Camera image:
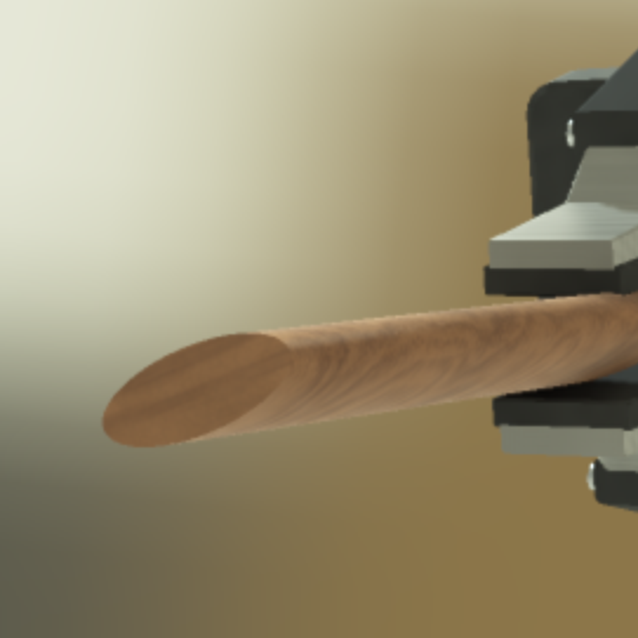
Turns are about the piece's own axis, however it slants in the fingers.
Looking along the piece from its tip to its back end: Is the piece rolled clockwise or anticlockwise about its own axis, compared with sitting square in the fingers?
Anticlockwise
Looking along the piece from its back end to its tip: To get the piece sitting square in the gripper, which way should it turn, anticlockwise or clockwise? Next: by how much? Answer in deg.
Anticlockwise, 20°
